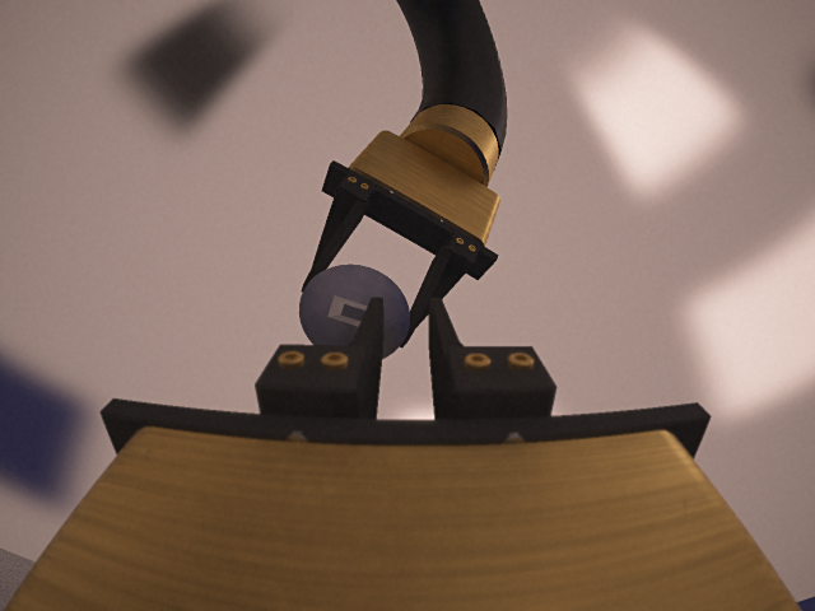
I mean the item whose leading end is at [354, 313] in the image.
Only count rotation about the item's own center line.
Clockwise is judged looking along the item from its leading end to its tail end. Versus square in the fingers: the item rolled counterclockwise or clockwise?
Counterclockwise

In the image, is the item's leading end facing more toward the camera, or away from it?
Toward
